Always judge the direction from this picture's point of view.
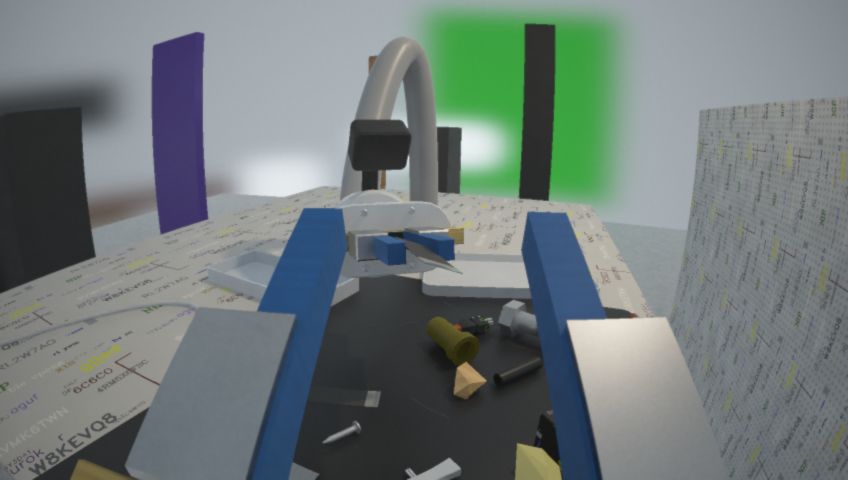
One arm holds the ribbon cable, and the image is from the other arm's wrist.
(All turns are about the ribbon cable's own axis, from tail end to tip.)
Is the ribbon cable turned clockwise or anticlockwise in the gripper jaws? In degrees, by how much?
Clockwise, 20 degrees
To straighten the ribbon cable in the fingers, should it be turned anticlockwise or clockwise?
Anticlockwise
